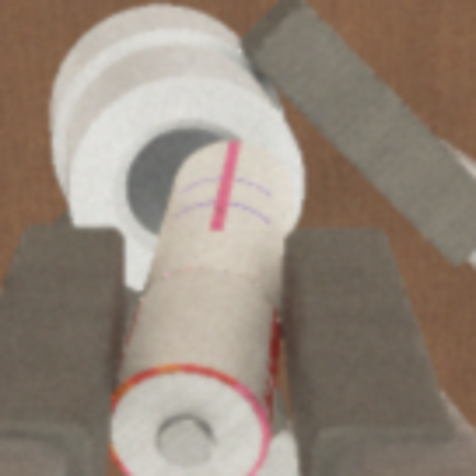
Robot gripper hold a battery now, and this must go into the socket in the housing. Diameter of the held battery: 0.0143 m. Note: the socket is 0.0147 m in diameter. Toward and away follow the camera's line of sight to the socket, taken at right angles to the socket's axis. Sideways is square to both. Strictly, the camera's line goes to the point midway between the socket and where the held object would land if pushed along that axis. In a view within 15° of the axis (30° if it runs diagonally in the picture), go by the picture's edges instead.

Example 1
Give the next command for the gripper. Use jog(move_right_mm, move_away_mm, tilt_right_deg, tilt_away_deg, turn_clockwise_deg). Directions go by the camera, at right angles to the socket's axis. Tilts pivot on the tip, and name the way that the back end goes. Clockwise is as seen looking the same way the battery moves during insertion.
jog(-4.9, -2.1, 14, 0, 0)
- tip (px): (234, 195)
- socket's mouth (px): (187, 190)
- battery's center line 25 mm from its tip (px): (214, 297)
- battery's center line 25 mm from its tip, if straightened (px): (271, 277)
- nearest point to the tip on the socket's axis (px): (189, 196)
